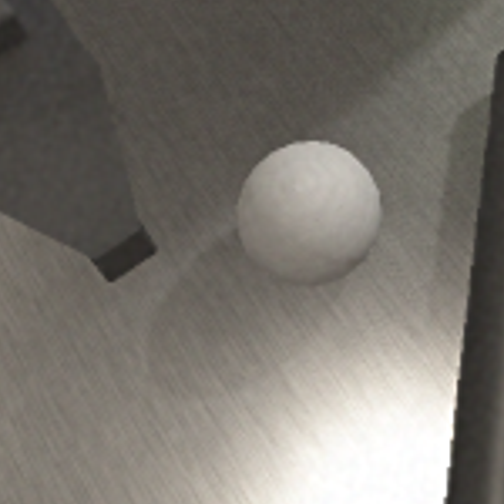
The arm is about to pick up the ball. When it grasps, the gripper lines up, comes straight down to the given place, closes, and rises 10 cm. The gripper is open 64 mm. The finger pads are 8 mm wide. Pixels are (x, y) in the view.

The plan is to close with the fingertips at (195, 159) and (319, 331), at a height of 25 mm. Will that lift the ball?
No
